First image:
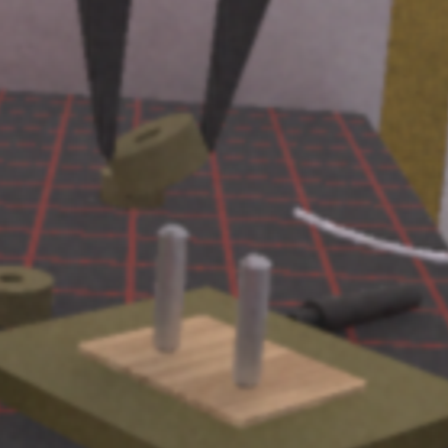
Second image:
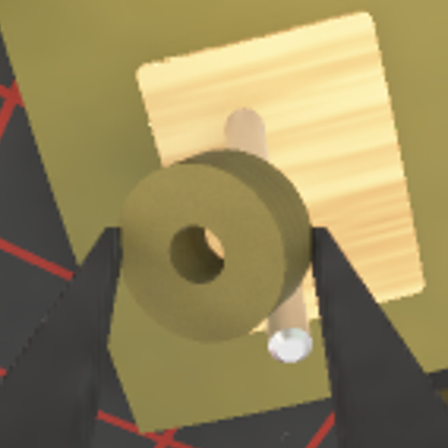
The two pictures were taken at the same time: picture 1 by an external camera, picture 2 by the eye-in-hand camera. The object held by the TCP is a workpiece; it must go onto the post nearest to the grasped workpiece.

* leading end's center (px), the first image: (164, 174)
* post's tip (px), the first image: (173, 228)
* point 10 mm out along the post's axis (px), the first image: (175, 202)
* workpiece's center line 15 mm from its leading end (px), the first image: (148, 139)
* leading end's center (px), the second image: (230, 233)
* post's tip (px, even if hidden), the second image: (250, 196)
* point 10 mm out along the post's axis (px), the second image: (252, 214)
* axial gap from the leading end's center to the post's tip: 21.2 mm
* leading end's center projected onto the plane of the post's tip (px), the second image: (229, 192)
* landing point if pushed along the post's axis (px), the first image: (161, 228)
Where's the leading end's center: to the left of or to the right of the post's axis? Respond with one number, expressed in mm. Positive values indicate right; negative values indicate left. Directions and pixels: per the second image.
-4.8
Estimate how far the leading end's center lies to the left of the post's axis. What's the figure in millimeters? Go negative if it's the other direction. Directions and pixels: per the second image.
4.8
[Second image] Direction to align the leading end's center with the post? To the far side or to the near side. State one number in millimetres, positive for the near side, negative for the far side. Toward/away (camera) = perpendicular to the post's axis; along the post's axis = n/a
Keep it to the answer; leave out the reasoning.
-1.2
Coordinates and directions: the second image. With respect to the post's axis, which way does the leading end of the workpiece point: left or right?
right
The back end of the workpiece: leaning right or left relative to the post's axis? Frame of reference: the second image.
left
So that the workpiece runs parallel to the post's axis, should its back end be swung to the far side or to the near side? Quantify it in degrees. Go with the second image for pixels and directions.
far side, 12.5°
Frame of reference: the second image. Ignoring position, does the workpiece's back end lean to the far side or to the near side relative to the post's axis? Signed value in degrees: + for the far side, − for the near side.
-12.5
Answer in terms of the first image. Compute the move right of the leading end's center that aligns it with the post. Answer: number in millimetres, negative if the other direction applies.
4.7
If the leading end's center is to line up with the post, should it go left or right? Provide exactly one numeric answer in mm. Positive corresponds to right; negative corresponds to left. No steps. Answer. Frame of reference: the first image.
4.7
